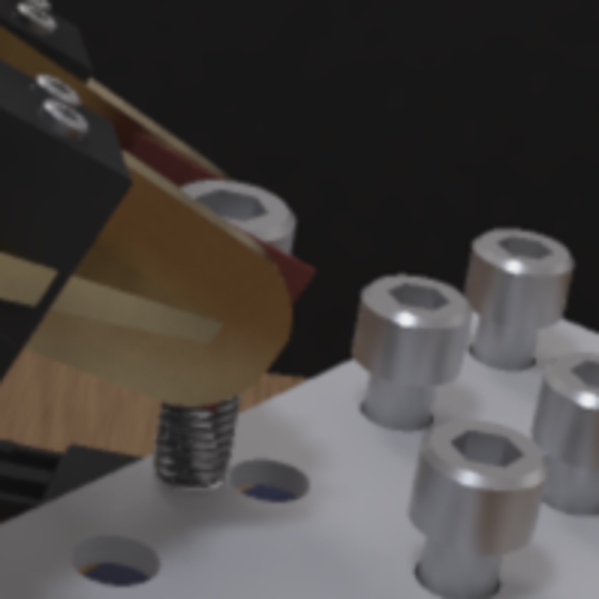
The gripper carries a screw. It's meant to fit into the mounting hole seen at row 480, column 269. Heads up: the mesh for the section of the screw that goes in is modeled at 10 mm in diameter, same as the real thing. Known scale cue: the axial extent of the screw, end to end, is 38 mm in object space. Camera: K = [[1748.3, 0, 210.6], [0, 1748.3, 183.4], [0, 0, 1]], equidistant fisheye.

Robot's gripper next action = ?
Tilt the screw's tail end 3° further from the camera, pivoting on its bottom. Shift the screw 10.3 mm to the right and 3.3 mm further from the camera. Then slide it straight in.
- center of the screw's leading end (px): [189, 472]
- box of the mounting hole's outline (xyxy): [228, 459, 310, 502]
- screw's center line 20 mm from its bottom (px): [210, 336]
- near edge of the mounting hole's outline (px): [267, 501]
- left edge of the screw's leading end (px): [151, 466]
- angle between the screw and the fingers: 64°
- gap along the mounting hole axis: 1.3 mm
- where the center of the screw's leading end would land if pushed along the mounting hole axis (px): [187, 481]
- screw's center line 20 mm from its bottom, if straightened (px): [208, 332]
